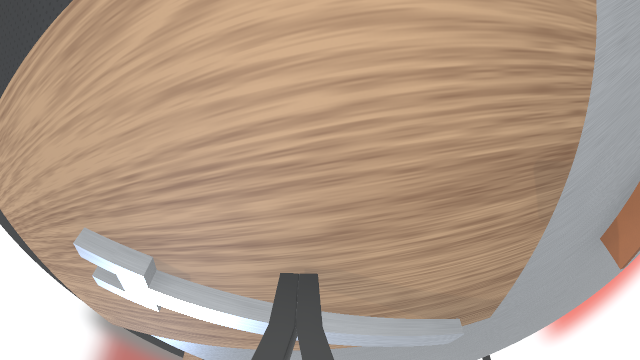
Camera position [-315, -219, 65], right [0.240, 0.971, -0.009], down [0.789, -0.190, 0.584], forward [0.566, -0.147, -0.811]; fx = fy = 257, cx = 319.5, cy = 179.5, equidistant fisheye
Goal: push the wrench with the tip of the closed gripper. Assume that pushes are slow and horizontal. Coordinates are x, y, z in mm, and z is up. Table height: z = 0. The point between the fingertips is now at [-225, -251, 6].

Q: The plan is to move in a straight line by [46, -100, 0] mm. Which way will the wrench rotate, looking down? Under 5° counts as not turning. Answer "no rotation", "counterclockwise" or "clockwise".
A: counterclockwise

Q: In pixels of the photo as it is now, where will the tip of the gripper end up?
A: [184, 320]

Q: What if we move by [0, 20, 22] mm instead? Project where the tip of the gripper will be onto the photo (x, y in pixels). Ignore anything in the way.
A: [350, 323]
